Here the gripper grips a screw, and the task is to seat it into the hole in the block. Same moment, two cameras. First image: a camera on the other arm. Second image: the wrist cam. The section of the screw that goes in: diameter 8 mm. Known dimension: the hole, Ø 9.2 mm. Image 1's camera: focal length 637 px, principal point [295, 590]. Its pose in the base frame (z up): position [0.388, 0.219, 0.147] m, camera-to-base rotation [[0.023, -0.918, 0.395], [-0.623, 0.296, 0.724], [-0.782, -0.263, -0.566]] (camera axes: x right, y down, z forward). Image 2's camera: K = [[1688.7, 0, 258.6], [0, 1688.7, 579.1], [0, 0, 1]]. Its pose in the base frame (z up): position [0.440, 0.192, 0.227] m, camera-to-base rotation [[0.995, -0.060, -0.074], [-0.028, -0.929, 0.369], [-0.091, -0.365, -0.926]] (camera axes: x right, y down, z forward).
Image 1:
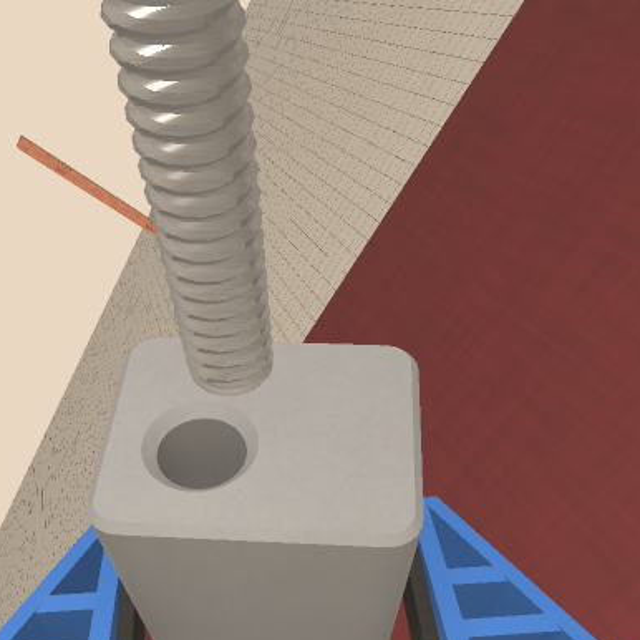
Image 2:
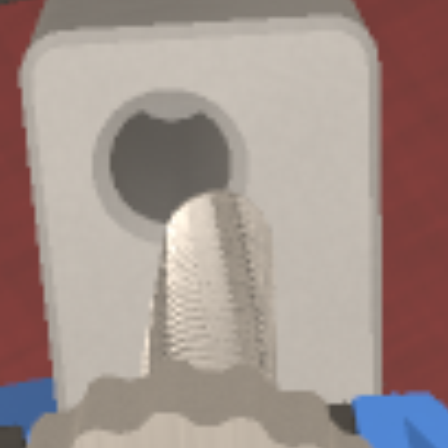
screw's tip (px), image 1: [231, 365]
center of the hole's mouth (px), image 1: [200, 444]
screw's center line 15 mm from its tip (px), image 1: [205, 206]
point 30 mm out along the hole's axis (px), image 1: [124, 99]
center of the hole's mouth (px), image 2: [170, 168]
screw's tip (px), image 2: [218, 242]
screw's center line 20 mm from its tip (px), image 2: [211, 336]
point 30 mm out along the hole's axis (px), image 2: [169, 302]
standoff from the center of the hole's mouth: 7.3 mm
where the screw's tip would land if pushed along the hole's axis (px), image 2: [216, 213]
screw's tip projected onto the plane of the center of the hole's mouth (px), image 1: [238, 421]
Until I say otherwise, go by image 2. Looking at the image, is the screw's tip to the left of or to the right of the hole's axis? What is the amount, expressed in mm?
3.3 mm right
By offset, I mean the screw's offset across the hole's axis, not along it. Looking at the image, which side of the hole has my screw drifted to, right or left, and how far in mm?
Right, 3.3 mm
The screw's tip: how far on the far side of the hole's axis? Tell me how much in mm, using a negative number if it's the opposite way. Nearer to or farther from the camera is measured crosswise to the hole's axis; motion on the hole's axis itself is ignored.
3.5
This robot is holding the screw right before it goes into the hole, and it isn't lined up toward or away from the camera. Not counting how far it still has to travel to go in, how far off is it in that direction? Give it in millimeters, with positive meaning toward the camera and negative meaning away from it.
-3.5 mm
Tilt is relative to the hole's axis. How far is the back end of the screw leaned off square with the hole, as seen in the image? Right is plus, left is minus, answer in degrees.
-2°
